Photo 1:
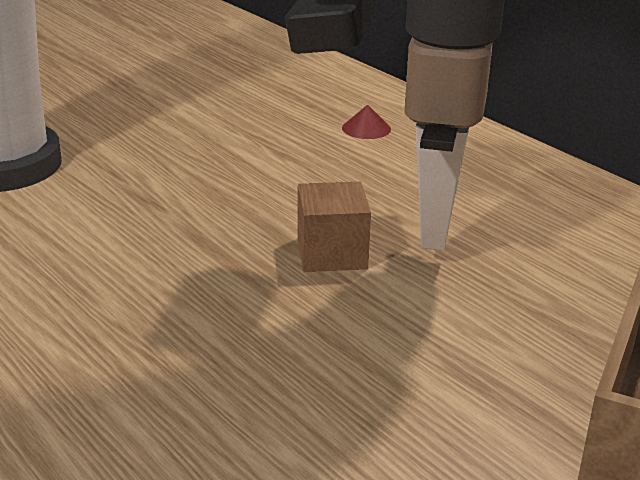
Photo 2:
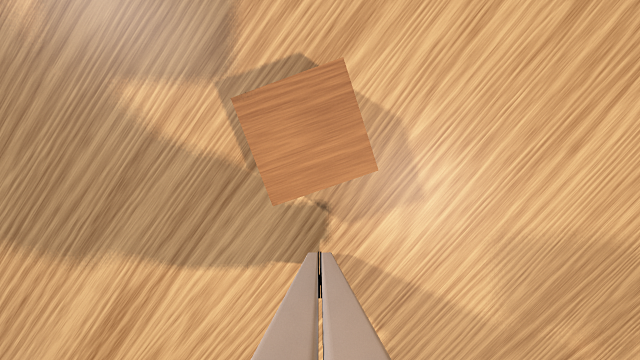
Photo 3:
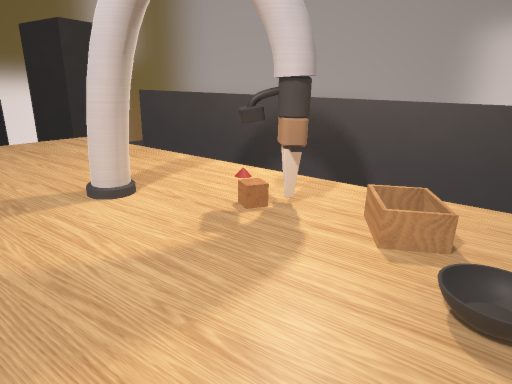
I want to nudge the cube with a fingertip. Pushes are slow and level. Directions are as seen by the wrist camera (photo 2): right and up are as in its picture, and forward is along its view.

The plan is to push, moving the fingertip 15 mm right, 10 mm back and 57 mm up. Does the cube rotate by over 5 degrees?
Yes.

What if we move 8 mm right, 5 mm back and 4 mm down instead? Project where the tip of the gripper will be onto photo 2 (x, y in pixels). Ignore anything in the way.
(335, 277)

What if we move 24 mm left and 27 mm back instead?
(261, 284)

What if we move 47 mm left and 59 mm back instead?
(166, 322)
